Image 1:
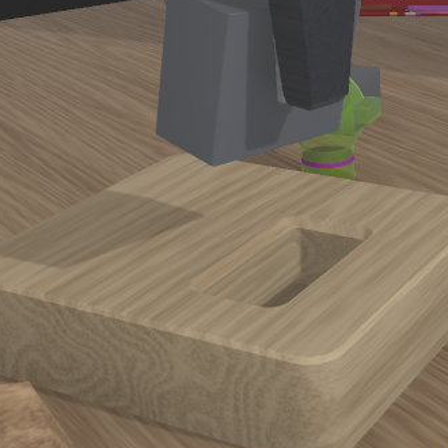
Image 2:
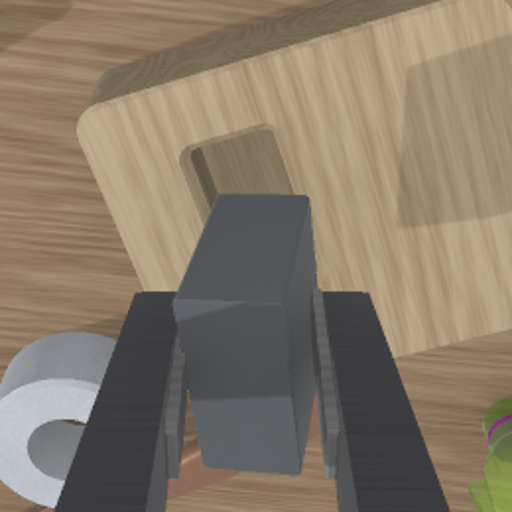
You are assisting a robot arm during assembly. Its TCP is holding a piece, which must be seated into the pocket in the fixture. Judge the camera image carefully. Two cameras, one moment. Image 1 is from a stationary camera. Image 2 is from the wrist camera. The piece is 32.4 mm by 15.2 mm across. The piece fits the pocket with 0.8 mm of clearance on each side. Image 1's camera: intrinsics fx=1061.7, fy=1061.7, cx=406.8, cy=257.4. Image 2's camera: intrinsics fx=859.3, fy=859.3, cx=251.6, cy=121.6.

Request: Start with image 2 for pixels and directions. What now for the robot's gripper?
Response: Tilt the piece's back end 11 degrees right and 5 degrees towards the camera, pivoting on its leading end. Twist it 12 degrees counterclockwise, as seen from its back end. Shift the piece 2.6 mm left and 3.7 mm away from the camera. Then slide it straight in.
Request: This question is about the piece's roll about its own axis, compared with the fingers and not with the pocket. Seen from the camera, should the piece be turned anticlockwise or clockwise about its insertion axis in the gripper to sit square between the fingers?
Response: Clockwise
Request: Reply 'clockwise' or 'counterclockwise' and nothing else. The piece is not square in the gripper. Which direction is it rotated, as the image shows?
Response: counterclockwise
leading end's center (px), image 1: (251, 131)
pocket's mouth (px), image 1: (285, 257)
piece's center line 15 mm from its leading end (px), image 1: (261, 52)
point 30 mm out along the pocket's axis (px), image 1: (274, 105)
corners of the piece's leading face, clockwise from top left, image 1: (152, 133), (283, 101), (341, 130), (213, 167)
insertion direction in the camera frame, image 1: [0.01, 0.90, 0.43]
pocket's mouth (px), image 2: (256, 218)
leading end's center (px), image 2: (271, 275)
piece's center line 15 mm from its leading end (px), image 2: (254, 337)
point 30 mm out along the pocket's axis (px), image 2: (257, 310)
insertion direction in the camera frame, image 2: [0.00, -0.40, 0.92]
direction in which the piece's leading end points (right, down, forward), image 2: [0.19, -0.47, 0.86]
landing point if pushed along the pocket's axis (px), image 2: (269, 201)
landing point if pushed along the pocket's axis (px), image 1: (261, 259)
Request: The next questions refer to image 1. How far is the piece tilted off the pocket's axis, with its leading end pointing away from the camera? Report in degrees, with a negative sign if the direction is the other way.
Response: 5
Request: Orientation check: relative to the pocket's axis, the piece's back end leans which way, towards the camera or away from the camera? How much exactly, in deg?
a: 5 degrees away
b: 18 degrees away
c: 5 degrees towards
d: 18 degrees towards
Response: c
